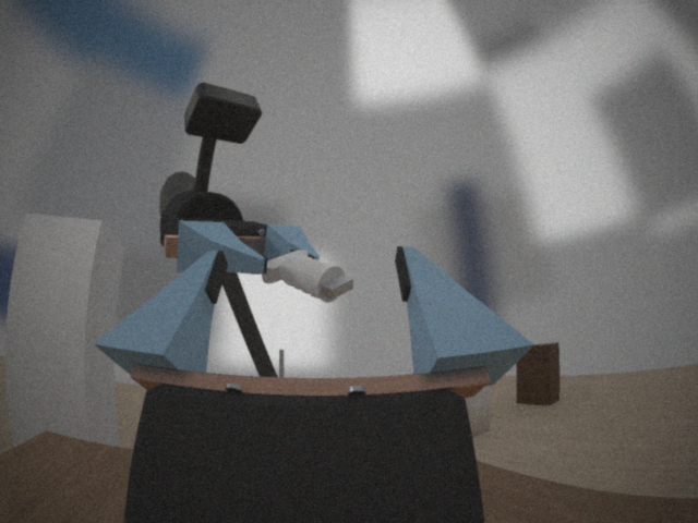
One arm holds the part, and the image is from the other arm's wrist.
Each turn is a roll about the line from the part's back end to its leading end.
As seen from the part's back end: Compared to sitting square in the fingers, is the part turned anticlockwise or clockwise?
clockwise

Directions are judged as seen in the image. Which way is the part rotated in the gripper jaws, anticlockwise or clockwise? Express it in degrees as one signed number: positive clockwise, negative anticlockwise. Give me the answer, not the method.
-16
